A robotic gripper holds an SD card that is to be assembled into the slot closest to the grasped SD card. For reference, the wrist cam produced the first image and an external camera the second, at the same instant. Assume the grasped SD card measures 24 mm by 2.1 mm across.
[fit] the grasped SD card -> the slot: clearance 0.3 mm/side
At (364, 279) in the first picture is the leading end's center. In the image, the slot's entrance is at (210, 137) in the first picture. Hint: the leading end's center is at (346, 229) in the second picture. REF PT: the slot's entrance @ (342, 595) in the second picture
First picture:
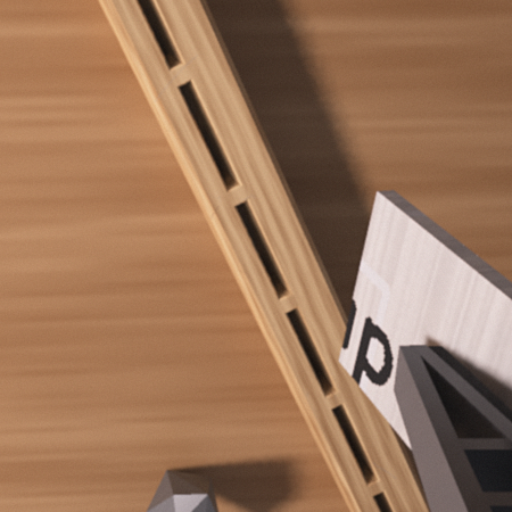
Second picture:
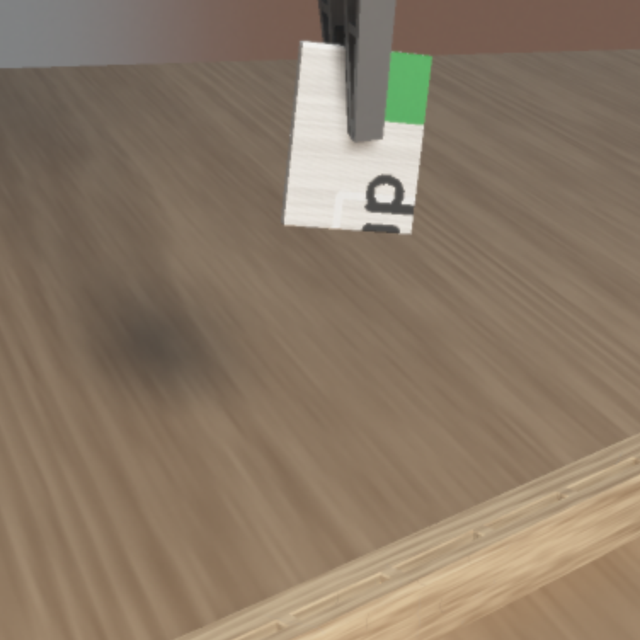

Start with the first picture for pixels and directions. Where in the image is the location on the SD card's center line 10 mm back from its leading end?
(409, 325)
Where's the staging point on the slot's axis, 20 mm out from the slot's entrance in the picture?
(238, 164)
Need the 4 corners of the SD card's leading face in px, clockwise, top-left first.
(376, 190), (392, 189), (353, 358), (338, 359)
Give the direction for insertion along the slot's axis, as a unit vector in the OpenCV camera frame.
[-0.07, -0.36, 0.93]
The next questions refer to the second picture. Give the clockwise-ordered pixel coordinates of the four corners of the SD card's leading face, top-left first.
(280, 223), (406, 232), (410, 234), (283, 225)
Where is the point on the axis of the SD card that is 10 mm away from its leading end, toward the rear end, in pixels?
(352, 173)
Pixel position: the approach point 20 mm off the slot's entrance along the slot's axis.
(344, 500)
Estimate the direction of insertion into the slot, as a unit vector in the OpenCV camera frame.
[-0.04, 0.93, 0.35]
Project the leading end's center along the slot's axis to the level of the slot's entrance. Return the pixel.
(337, 594)
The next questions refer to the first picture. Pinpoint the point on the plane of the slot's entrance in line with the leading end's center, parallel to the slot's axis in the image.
(213, 133)
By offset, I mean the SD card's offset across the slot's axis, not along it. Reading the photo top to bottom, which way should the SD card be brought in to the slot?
Toward the bottom
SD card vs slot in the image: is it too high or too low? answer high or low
high
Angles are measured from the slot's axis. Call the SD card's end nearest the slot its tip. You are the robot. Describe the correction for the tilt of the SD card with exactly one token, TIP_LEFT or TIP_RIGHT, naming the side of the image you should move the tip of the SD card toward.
TIP_RIGHT
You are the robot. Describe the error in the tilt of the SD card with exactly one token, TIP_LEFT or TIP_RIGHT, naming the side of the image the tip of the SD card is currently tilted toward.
TIP_LEFT
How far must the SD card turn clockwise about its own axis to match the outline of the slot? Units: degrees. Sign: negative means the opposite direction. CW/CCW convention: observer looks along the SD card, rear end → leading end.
-28
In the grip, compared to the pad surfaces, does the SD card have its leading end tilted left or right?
left
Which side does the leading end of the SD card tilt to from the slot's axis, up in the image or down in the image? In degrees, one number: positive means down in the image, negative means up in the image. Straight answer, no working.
-8
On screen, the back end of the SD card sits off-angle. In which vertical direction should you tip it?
Up
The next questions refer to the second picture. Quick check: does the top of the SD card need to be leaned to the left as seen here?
Yes.
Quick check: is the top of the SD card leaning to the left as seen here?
No.
